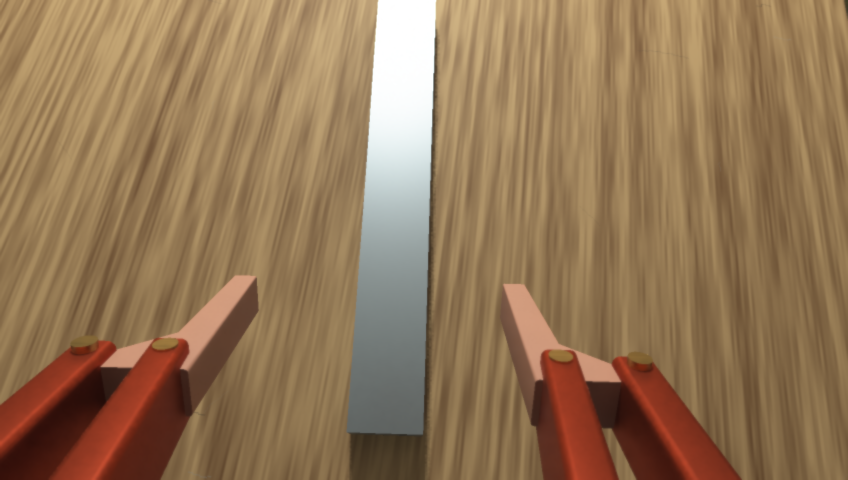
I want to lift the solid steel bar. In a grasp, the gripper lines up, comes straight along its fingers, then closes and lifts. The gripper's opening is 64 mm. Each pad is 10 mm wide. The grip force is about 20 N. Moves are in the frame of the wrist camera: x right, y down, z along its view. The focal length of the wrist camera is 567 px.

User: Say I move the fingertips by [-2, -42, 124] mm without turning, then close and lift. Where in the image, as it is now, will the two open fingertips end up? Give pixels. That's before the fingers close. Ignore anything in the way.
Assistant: [328, 181] and [461, 185]

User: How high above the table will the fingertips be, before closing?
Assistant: 12 mm

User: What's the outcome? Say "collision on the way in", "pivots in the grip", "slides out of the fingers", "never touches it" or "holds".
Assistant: holds

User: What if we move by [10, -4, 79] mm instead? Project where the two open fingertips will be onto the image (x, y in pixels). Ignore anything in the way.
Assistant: [340, 264] and [499, 269]

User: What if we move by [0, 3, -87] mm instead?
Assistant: [20, 402] and [610, 419]
